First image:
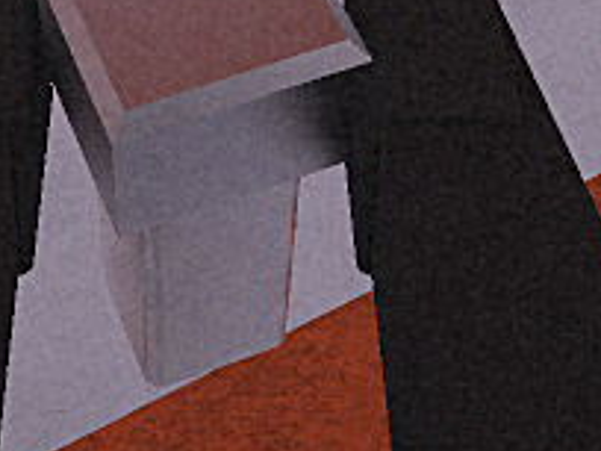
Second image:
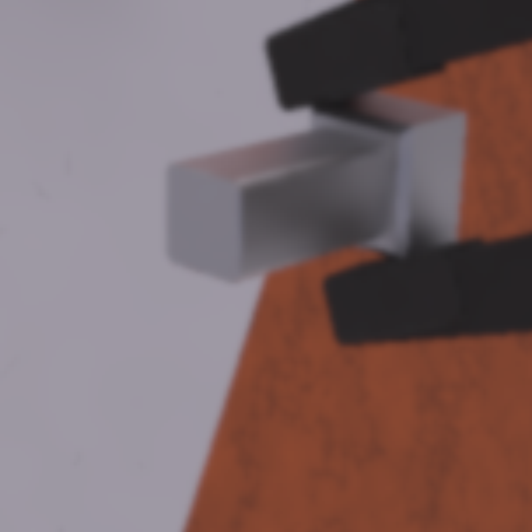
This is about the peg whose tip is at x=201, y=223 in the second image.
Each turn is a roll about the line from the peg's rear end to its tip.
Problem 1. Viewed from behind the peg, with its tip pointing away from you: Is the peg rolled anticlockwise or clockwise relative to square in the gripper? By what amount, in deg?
anticlockwise, 21°
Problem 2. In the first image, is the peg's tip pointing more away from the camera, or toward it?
away
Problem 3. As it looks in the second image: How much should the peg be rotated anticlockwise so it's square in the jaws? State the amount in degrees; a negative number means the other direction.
21
